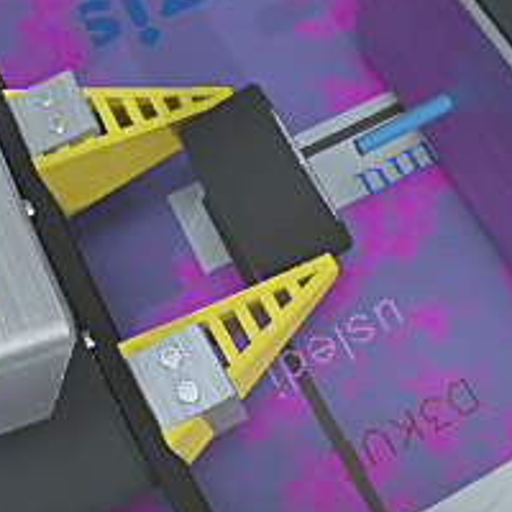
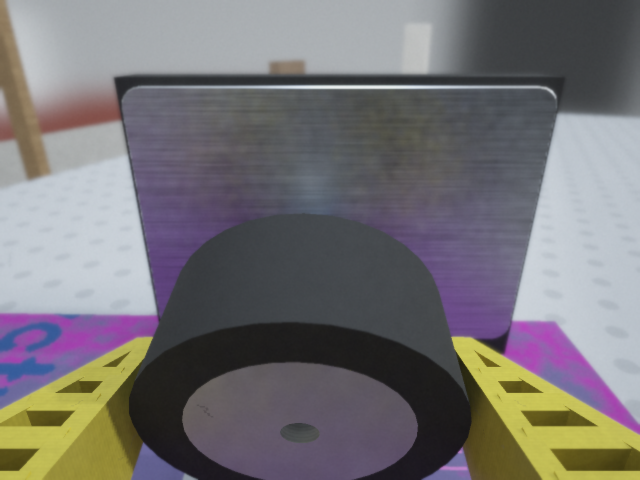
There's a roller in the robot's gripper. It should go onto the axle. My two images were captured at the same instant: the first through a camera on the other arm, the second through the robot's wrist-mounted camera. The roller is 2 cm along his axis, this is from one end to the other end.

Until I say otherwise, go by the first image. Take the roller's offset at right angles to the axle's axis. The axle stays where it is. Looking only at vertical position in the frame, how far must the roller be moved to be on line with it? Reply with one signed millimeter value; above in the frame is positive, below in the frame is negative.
-2 mm
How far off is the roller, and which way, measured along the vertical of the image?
2 mm toward the top
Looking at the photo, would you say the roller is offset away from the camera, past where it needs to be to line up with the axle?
No
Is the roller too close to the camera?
Yes.
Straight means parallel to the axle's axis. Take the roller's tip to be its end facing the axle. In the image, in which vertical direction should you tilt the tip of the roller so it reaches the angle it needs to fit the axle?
Down
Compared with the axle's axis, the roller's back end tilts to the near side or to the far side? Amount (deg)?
13° to the far side
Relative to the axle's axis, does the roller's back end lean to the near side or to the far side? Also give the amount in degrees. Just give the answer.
13° to the far side
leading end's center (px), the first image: (304, 163)
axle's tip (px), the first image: (358, 147)
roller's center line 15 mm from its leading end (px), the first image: (249, 196)
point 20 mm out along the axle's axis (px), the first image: (284, 185)
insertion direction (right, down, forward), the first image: [0.87, -0.42, 0.26]
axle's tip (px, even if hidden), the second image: (311, 300)
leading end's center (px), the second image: (307, 318)
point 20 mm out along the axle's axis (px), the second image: (308, 366)
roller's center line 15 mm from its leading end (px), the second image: (302, 398)
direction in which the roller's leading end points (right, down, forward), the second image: [0.03, -0.62, 0.79]
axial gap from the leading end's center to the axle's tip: 14 mm
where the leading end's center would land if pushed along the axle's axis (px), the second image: (309, 277)
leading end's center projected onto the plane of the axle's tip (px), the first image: (358, 136)
